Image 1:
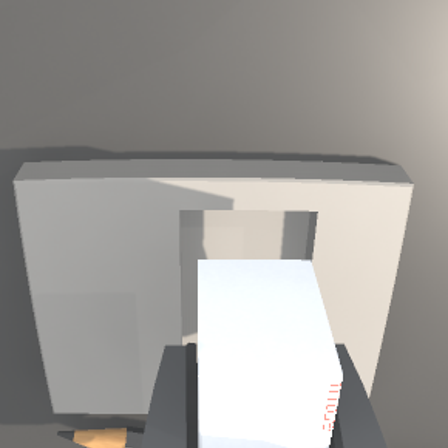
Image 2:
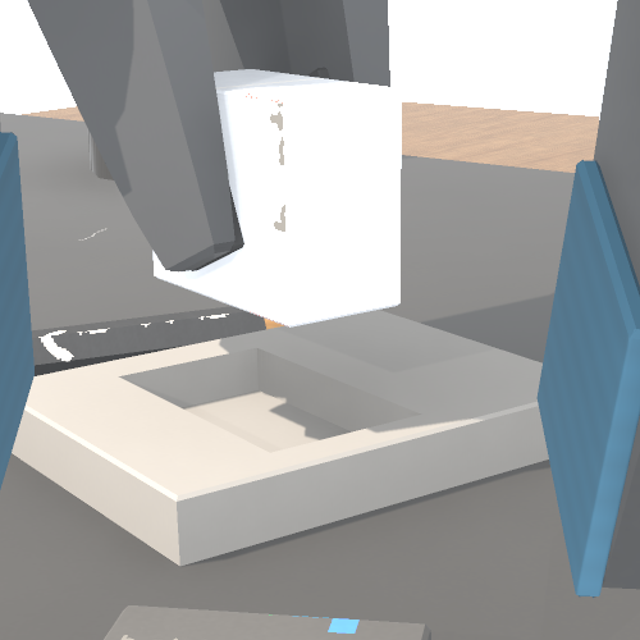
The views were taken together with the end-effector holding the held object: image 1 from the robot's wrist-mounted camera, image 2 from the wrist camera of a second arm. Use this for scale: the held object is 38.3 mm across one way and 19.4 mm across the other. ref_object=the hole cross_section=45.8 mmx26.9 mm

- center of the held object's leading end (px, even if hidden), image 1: (249, 345)
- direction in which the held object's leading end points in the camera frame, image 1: [-0.07, -0.60, 0.80]
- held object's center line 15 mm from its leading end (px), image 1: (255, 400)
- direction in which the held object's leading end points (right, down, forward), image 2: [0.02, 0.94, 0.34]
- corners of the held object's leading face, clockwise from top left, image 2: (158, 278), (257, 261), (396, 306), (289, 327)
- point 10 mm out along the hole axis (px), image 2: (260, 332)
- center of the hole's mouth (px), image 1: (244, 306)
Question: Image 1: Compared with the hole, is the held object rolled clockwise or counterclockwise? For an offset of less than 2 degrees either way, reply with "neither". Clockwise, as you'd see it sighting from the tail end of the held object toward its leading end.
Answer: neither
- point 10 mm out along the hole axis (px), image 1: (247, 335)
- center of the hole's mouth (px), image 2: (262, 394)
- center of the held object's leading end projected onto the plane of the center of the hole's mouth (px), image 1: (243, 294)
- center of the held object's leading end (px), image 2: (272, 291)
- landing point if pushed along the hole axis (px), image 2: (275, 398)
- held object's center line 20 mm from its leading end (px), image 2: (268, 158)
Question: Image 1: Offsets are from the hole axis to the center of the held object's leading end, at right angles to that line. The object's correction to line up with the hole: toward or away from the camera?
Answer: Away
